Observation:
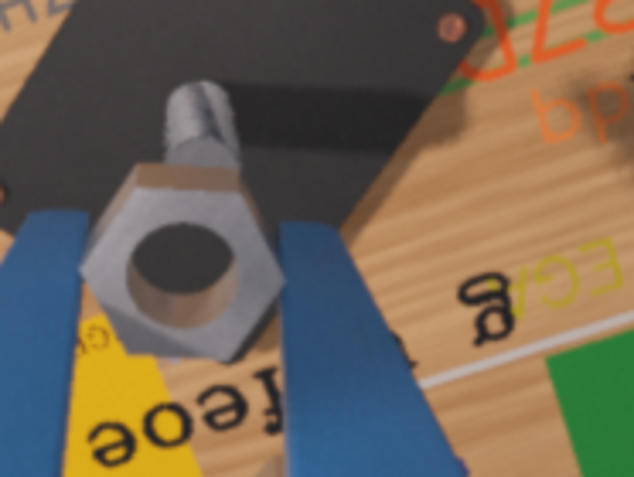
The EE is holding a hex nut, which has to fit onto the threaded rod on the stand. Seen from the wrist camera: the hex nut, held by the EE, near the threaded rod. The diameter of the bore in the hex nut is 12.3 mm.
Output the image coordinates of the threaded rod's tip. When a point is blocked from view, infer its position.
[203, 174]
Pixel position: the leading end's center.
[182, 245]
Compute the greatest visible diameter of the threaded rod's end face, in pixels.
77 px
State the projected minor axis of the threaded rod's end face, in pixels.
73 px
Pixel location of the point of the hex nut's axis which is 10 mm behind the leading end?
[182, 275]
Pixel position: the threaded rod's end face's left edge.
[164, 176]
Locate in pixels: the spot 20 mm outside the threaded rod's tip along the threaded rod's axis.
[205, 214]
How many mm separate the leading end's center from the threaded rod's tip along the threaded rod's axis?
47 mm
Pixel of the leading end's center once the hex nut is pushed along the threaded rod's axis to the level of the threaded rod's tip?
[181, 141]
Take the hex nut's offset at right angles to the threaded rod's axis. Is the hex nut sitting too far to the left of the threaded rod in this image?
Yes
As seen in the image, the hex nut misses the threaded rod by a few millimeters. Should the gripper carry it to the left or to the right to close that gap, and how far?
To the right, 3 mm
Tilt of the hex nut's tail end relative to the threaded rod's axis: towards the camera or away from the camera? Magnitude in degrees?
0 degrees
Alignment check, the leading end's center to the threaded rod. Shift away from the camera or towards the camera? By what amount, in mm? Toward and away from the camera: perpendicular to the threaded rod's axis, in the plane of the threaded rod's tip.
away, 5 mm
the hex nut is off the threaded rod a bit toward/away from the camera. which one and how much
toward, 5 mm
